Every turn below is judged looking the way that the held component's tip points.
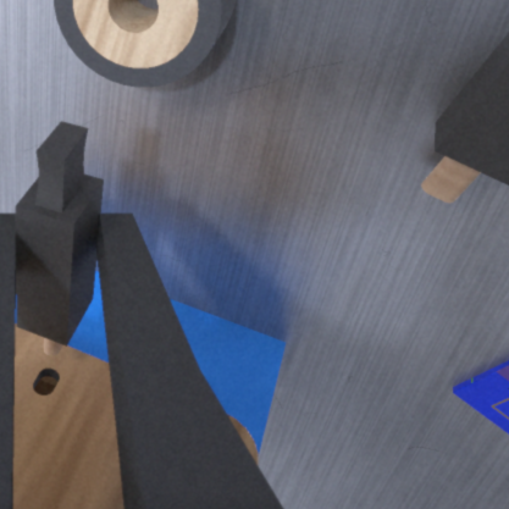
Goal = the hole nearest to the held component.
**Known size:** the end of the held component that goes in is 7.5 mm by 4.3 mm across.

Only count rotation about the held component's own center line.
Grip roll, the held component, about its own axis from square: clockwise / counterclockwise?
clockwise
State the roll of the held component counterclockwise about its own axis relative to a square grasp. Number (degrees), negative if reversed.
-26
